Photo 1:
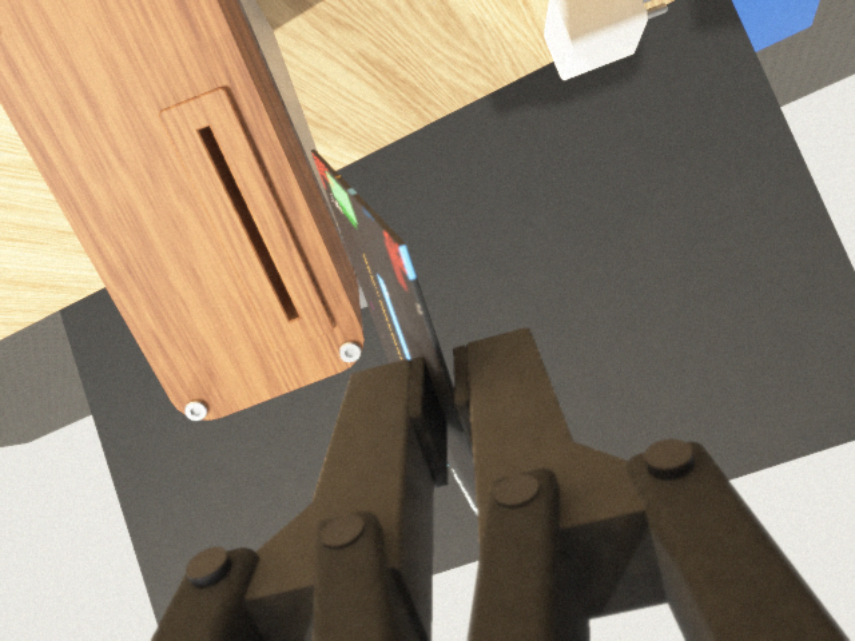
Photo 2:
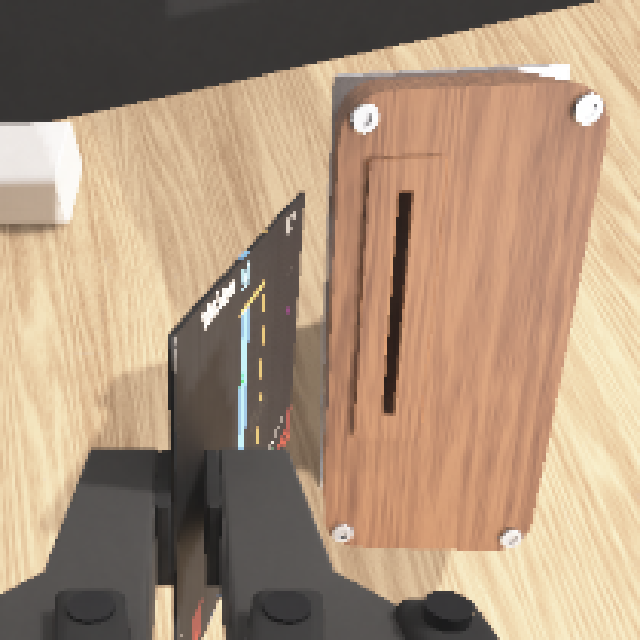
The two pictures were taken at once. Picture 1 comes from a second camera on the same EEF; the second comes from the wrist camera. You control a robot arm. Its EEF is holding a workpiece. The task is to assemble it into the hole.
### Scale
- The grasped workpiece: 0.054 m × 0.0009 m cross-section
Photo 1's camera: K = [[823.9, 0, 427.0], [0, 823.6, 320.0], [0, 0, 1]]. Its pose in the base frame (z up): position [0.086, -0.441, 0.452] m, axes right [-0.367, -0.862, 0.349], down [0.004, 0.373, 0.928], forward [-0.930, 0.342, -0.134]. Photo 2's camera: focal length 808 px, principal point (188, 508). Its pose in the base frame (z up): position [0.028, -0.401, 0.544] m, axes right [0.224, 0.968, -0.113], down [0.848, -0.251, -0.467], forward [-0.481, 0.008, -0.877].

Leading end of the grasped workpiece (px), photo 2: (294, 323)
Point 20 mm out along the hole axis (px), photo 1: (244, 252)
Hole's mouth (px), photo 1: (251, 228)
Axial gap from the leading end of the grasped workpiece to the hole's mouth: 33.0 mm
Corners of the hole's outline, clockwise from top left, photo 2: (398, 192), (412, 192), (393, 415), (381, 415)
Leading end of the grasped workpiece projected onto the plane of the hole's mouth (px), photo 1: (349, 221)
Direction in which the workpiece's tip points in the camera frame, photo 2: [0.29, -0.50, 0.81]
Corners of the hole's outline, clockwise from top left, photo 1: (197, 130), (209, 125), (299, 317), (289, 321)
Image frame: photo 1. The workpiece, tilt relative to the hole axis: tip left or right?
Left
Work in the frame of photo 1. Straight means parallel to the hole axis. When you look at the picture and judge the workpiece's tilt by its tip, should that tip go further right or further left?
The tip should go further right.
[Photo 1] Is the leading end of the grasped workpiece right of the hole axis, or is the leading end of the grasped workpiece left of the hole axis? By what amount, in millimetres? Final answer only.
25.3 mm right
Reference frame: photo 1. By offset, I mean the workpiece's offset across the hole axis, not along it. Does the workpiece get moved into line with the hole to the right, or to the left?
left
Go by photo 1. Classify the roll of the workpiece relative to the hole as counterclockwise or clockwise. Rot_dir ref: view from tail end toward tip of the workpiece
Clockwise
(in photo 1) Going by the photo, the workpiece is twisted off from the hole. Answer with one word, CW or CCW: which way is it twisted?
CW
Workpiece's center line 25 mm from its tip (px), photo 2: (270, 366)
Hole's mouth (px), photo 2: (396, 311)
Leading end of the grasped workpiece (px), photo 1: (353, 261)
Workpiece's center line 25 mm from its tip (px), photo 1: (374, 293)
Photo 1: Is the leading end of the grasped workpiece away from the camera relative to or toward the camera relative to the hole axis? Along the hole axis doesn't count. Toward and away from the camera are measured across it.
Toward
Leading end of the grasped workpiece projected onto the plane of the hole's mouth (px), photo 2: (297, 281)
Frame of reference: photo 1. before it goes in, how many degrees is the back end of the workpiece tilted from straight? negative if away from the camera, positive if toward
+5°
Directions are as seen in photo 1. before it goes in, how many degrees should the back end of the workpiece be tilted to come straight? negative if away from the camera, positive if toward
-5°
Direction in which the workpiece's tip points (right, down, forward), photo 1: [-0.25, -0.32, 0.91]
